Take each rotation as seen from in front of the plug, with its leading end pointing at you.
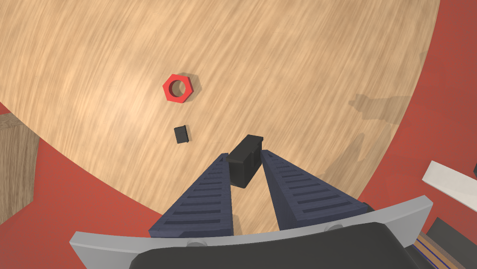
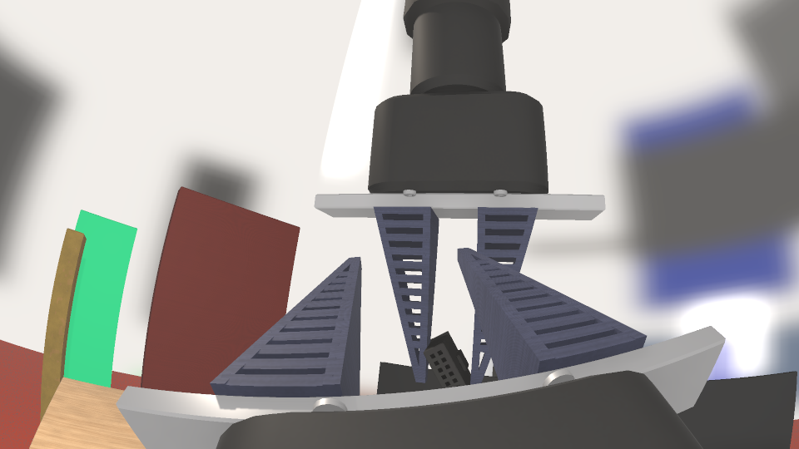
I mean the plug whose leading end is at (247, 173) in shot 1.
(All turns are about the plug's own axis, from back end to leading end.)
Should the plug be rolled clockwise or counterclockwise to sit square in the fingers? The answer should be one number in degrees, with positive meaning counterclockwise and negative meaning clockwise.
-30
